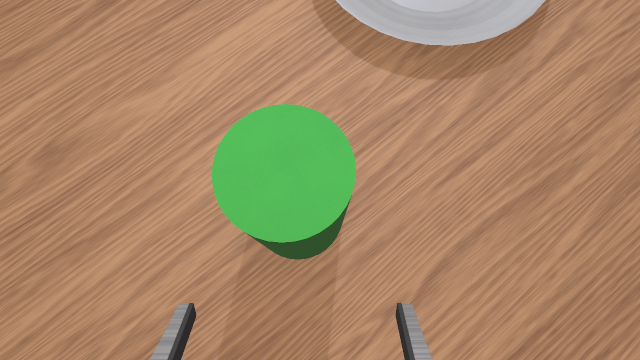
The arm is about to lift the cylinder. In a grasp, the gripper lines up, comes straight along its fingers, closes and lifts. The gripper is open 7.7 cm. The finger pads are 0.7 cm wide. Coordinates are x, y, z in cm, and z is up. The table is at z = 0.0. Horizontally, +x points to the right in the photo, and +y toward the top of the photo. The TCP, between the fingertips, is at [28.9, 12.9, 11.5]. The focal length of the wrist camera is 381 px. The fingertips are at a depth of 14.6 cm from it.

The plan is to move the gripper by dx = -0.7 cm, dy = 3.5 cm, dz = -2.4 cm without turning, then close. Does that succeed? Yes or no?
No

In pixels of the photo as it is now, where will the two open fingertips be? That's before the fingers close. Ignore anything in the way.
[203, 228] and [367, 228]

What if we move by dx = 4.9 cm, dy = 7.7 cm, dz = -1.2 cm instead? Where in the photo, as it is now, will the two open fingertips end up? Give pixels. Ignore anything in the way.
[322, 134] and [487, 134]

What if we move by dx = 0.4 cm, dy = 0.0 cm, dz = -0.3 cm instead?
[207, 308] and [404, 308]

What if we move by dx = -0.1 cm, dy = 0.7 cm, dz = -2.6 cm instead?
[212, 289] and [381, 288]

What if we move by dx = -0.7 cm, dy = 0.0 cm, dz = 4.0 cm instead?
[127, 317] and [398, 317]

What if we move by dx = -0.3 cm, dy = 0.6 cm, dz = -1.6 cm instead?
[202, 292] and [382, 292]

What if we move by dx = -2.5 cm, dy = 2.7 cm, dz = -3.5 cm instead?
[172, 246] and [329, 245]
